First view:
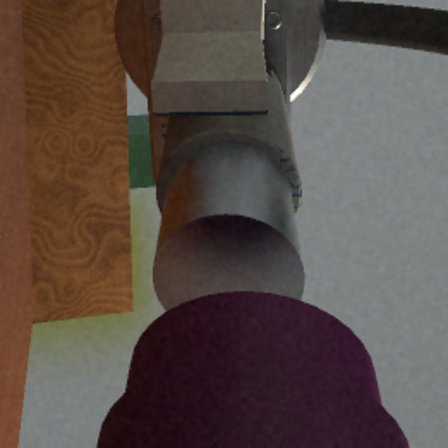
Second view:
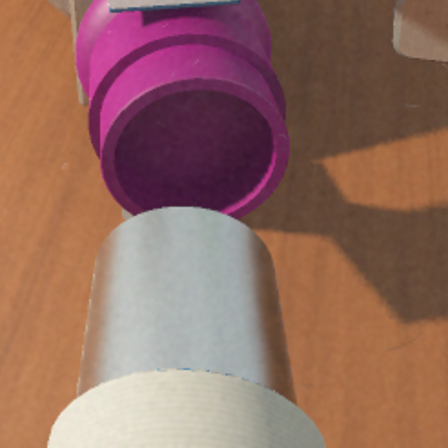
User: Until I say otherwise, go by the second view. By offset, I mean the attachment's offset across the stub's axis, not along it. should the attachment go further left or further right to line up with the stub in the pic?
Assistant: further left

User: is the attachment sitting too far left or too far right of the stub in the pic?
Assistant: too far right

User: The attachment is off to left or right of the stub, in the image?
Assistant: Right

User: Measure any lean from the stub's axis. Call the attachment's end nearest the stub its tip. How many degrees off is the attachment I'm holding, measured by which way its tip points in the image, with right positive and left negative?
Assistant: 6.2°

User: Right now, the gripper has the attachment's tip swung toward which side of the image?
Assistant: Right

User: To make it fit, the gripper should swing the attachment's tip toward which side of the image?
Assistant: Left

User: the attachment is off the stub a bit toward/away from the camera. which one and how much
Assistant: toward, 3.0 mm

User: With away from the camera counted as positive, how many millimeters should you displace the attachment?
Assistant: 3.0 mm

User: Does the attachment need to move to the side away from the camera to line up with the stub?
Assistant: Yes
